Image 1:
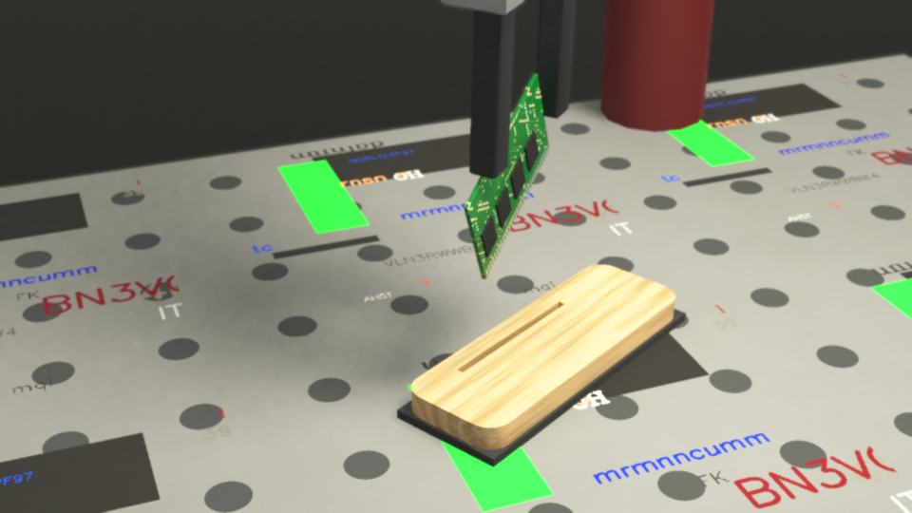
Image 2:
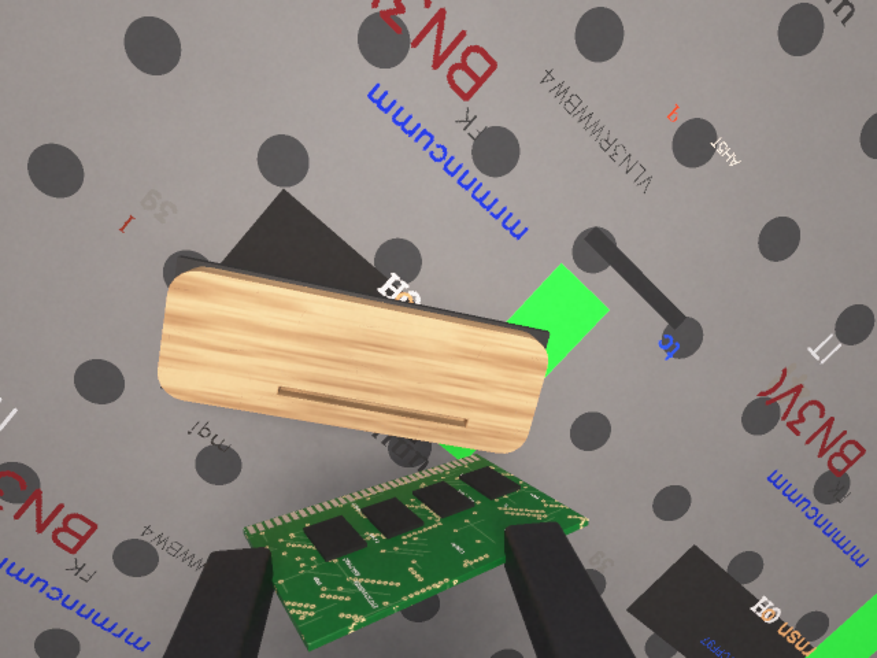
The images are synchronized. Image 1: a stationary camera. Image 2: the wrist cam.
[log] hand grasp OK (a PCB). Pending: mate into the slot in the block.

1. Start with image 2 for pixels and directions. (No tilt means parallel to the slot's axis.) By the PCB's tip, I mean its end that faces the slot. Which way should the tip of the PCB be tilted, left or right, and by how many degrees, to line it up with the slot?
Right, 26 degrees
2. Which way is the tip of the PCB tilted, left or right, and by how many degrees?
Left, 26 degrees
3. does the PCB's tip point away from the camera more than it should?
yes
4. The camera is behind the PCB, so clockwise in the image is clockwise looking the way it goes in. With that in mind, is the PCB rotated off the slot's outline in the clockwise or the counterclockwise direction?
It's rotated off in the counterclockwise direction.
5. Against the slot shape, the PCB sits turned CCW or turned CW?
CCW
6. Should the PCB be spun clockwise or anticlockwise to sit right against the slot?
clockwise
